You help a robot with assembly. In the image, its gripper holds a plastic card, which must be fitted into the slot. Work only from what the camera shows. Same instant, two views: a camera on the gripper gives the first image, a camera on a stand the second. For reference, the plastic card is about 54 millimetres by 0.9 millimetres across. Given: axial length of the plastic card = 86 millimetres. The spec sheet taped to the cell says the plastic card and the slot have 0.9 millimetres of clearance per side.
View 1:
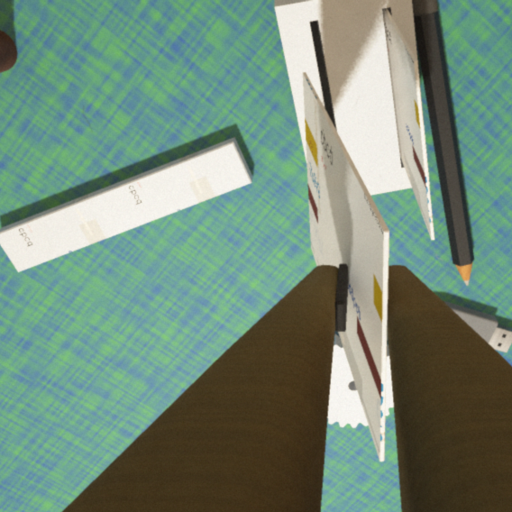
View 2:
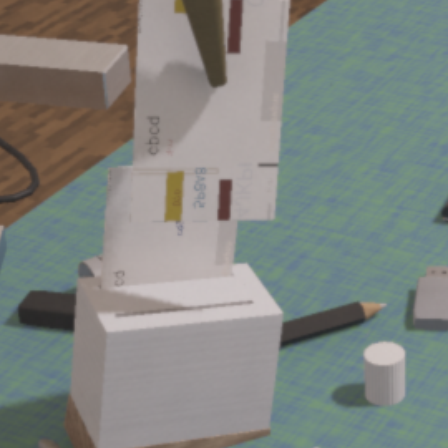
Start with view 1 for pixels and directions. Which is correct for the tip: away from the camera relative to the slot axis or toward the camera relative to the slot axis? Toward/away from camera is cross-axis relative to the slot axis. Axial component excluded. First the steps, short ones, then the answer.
View 1: tip at x=308, y=166, slot at x=328, y=105
View 2: tip at x=203, y=220, slot at x=185, y=308
Let g be the gap along the axis, d the offset away from view 1's camera, and s the offset to the right in view 1
s ≈ -8.9 mm
In view 1 it looks 15.5 mm out along the axis: 0.36 g + 0.93 d + 0.05 s = 15.5
In view 2 it looks 33.3 mm out along the axis: 0.87 g + 0.16 d + 0.47 s = 33.3
Solving: g = 43.0 mm, d = 0.5 mm
Answer: away
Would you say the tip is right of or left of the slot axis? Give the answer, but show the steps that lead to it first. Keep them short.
Tip at x=308, y=166, slot at x=328, y=105
Gap along the axis ≈ 43.0 mm
Pushed straight in, it lands at x=302, y=110
Its miss has a component of 26.6 px left
Scale that way ≈ 2.98 px/mm
Offset = 26.6 / 2.98 = 8.9 mm
Answer: left
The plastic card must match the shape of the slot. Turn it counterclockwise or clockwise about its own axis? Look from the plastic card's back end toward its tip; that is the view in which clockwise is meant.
counterclockwise
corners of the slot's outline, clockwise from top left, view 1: x=309, y=21, x=318, y=20, x=345, y=178, x=337, y=179
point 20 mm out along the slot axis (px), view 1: x=333, y=128
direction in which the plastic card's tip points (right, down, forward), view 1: [-0.22, -0.53, 0.82]
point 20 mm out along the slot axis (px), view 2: x=189, y=263
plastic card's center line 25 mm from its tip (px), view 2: x=206, y=157
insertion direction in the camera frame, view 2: [-0.16, 0.90, 0.41]
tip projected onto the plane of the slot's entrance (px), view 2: x=193, y=320
